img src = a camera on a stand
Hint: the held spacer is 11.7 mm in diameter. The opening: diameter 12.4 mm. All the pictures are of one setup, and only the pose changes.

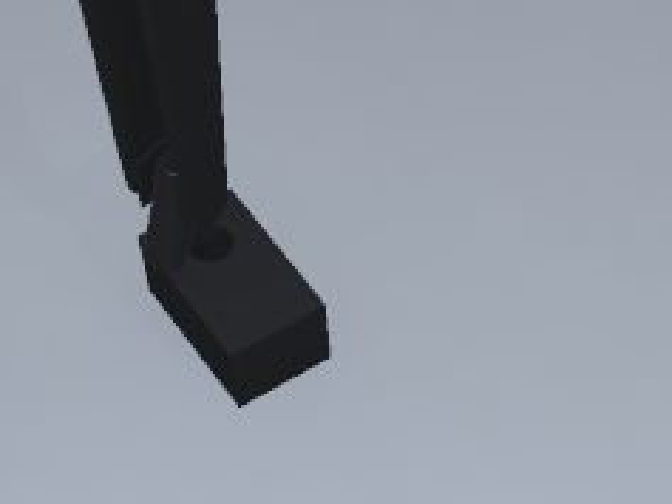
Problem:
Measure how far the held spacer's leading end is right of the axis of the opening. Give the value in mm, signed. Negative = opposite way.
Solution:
-11.9

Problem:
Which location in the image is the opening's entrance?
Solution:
(210, 243)

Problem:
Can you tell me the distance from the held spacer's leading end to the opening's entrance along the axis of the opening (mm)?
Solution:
2.0 mm

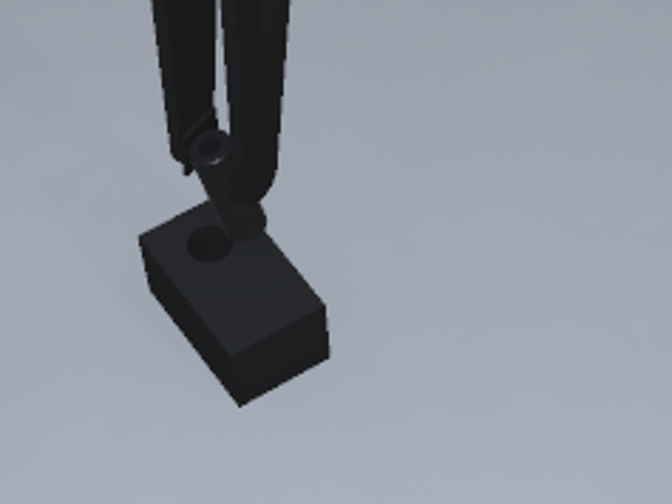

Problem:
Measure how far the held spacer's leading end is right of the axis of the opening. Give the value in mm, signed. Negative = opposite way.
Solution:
10.1

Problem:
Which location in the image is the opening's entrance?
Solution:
(210, 243)

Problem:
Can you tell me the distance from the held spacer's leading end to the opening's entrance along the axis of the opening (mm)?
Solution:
3.0 mm

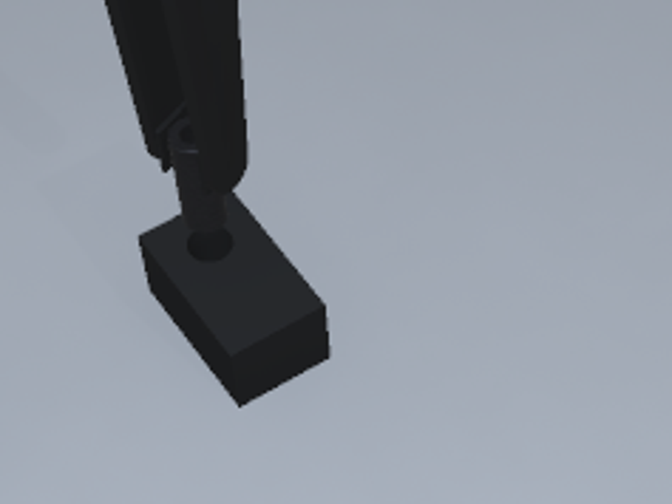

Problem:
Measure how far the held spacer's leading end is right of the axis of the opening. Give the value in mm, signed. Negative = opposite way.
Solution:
0.0

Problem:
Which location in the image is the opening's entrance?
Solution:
(210, 243)

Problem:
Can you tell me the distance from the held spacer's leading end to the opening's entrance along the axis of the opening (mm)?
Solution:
11.4 mm

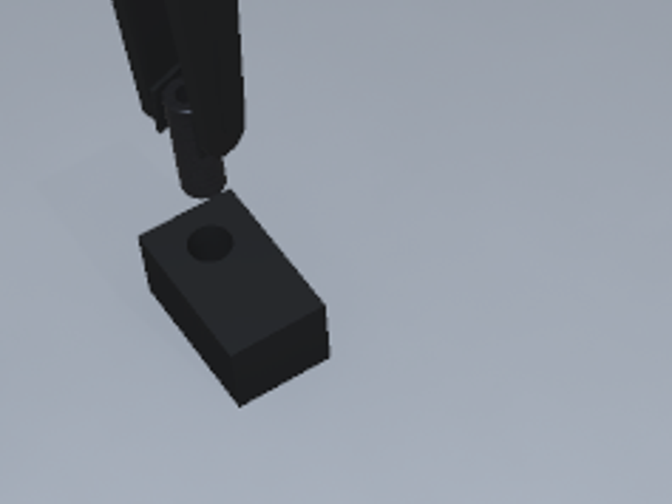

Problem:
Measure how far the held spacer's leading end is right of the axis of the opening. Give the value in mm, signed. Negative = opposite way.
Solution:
1.0

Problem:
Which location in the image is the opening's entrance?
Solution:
(210, 243)

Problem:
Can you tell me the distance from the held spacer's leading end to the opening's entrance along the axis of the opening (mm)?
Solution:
26.8 mm

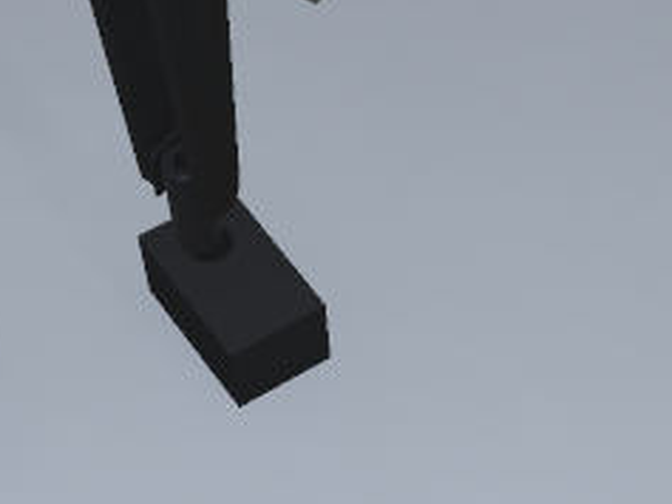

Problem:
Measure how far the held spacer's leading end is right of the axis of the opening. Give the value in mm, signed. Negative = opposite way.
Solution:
-2.9

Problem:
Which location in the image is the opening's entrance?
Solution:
(210, 243)

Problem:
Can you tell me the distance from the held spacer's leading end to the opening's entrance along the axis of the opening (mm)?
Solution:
0.3 mm

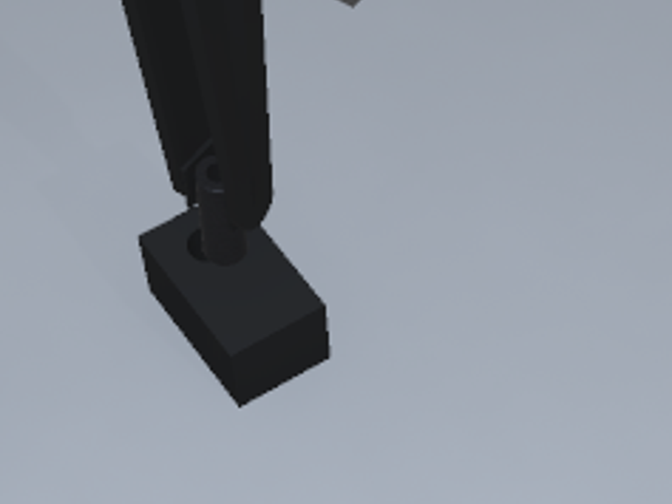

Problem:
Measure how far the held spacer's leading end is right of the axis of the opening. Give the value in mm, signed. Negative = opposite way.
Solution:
3.8

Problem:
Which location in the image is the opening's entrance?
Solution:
(210, 243)

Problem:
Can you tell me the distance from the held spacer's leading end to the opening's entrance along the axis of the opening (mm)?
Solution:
0.5 mm

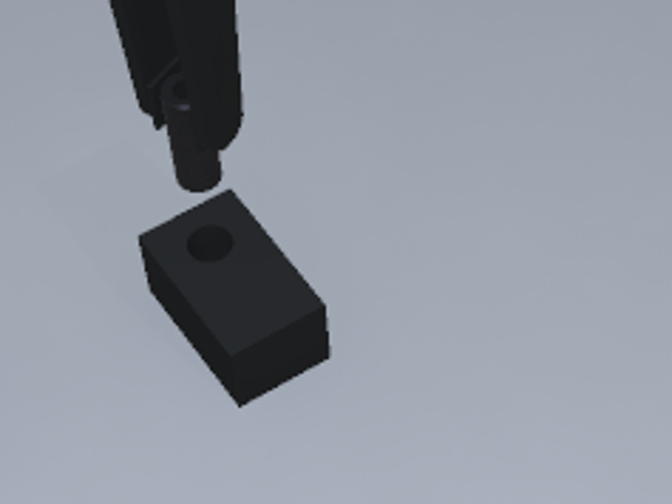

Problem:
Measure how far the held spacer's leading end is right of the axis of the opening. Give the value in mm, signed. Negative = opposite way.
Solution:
0.2

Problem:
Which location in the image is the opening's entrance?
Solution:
(210, 243)

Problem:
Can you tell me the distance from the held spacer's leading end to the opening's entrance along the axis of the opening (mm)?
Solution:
26.5 mm

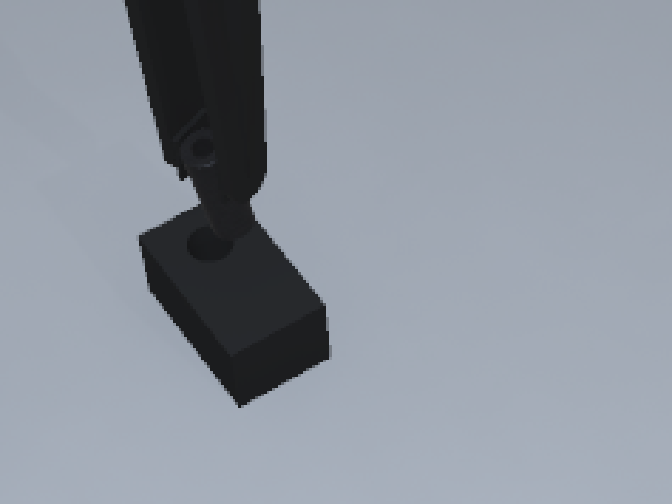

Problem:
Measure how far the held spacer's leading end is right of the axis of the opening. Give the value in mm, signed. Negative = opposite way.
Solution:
6.9

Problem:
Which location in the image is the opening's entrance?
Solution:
(210, 243)

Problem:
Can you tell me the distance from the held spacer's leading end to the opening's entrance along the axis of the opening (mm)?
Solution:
9.4 mm
